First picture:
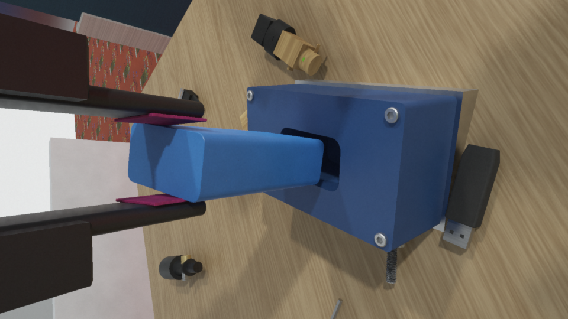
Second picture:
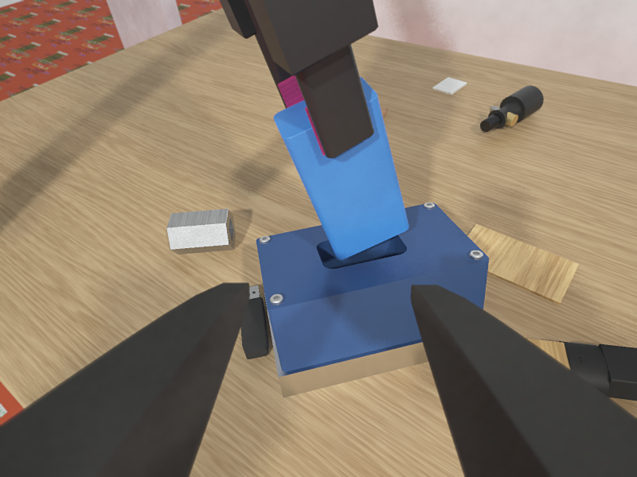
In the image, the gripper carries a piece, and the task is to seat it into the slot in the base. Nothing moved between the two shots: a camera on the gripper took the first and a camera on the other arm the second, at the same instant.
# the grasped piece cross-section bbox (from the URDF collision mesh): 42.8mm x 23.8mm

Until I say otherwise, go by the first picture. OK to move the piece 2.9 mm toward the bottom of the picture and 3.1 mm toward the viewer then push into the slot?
No. Tilt the piece's rear end 6° toward the bottom of the picture and 18° away from the viewer, pivoting on its leading end. Then make that move, and guide it straight in.
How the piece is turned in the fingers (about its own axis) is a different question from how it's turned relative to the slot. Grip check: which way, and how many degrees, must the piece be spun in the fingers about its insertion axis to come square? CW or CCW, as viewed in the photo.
CCW 10°
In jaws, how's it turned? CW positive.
+10°
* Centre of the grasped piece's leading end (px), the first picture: (287, 156)
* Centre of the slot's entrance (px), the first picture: (307, 157)
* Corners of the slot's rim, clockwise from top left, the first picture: (280, 126), (341, 139), (338, 194), (280, 172)
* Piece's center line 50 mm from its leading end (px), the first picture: (223, 158)
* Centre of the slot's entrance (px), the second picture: (360, 247)
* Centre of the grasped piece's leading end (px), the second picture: (367, 231)
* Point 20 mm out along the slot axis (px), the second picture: (358, 217)
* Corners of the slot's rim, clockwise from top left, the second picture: (314, 243), (392, 226), (410, 252), (325, 271)
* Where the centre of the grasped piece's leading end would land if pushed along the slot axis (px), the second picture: (368, 247)
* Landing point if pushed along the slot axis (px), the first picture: (302, 153)
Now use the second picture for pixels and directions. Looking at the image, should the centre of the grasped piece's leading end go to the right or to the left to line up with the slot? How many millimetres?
Left, 4.2 mm
